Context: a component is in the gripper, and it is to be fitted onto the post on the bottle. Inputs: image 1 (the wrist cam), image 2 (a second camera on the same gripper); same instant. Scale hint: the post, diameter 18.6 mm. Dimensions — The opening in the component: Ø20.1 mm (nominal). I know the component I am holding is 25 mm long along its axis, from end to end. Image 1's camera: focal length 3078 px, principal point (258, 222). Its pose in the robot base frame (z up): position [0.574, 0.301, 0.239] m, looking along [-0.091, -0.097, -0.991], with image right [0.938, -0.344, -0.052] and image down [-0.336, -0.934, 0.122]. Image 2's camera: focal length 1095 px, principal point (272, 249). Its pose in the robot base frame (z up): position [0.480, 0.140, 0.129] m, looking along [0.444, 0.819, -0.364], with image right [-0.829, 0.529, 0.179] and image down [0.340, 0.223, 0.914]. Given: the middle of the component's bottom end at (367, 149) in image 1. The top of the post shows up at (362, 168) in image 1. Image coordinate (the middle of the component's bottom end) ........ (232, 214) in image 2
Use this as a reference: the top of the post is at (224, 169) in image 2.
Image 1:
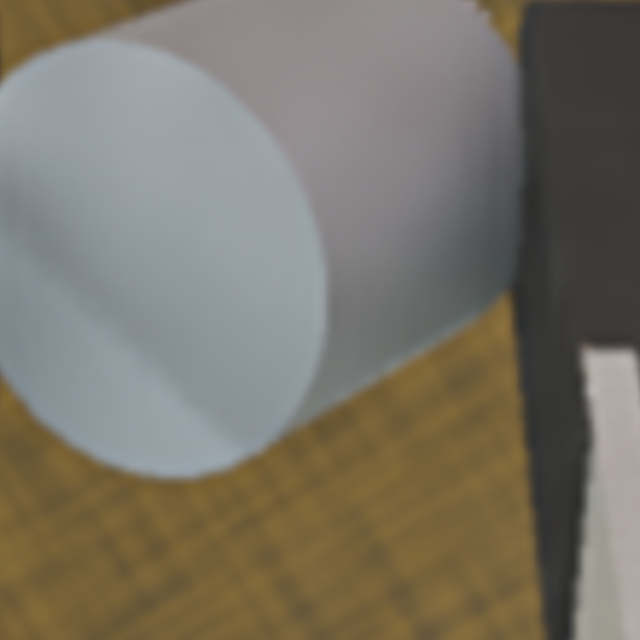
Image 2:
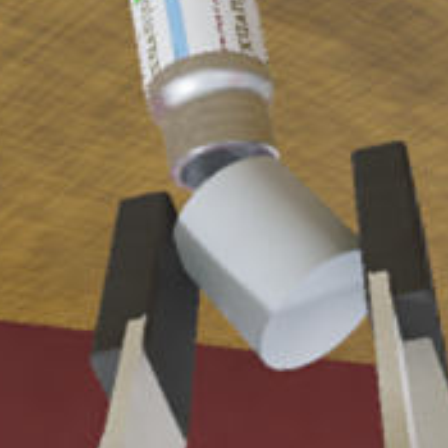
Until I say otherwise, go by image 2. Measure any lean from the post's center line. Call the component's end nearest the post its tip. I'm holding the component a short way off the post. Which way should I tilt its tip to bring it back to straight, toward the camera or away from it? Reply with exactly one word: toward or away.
toward
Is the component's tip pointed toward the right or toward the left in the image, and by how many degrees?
Toward the left, 27°
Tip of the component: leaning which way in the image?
Left
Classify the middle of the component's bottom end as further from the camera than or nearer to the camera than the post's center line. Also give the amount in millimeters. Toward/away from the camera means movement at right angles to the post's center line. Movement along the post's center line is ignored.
2 mm further
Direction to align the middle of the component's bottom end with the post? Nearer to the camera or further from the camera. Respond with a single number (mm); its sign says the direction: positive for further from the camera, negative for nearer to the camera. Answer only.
-2
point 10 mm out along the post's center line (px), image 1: (359, 185)
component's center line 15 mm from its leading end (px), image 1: (233, 213)
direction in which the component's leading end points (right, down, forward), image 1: [0.53, -0.26, 0.81]
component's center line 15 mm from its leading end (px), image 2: (285, 270)
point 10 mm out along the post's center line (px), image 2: (234, 223)
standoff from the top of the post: 8 mm
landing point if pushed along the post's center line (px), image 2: (224, 174)
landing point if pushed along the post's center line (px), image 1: (370, 137)
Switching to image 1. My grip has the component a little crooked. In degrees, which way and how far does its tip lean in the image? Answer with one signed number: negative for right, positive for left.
-29°
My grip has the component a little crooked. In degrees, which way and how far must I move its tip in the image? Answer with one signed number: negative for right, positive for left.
29°
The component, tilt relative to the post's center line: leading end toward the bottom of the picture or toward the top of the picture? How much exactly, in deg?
9° up
